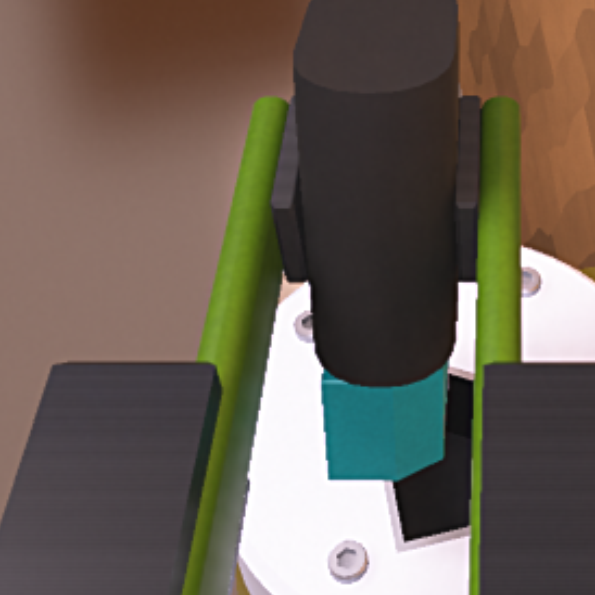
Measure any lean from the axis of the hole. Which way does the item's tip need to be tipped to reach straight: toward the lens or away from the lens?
Away from the lens, by 13°.
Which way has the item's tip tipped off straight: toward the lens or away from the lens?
Toward the lens, by 13°.
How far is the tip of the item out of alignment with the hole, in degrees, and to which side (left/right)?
3 degrees, left
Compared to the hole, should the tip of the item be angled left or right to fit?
Right.
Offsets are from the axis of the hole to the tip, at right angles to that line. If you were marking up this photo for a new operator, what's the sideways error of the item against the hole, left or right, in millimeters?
Left, 5.4 mm
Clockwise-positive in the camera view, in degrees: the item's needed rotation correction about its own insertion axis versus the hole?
-14°
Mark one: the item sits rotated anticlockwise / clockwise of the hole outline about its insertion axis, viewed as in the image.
clockwise
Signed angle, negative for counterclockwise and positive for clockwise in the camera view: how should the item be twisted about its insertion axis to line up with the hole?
-14°
